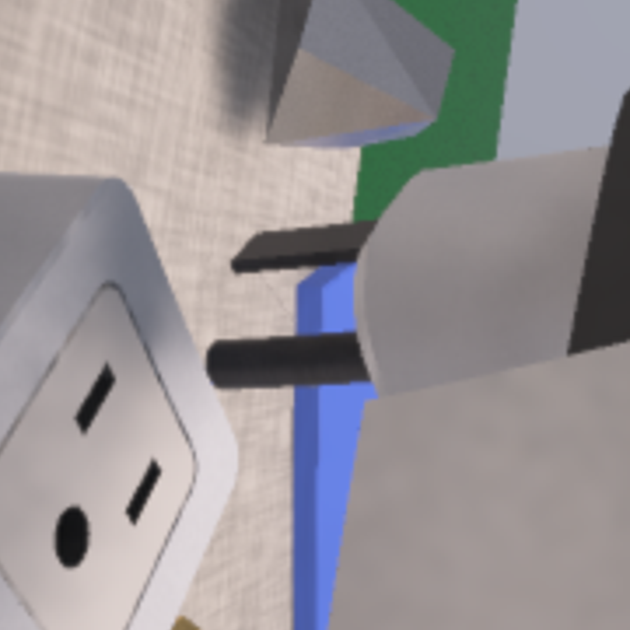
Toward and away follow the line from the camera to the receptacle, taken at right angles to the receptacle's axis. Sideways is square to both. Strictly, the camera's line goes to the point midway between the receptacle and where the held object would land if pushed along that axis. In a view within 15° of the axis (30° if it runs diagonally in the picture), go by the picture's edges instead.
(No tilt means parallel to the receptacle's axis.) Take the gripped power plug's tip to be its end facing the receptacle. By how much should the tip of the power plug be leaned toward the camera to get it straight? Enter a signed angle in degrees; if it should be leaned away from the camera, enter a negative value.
6°
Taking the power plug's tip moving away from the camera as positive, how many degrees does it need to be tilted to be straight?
-6°
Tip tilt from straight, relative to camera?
6° away from the camera.
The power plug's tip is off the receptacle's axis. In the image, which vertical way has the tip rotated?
Down
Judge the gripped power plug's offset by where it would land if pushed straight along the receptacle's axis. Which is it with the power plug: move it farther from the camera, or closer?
Move it closer to the camera, 14 mm.
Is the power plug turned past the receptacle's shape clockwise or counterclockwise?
clockwise
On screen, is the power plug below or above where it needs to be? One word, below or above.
above
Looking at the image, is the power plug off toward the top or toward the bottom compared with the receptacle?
It's off toward the top of the image.
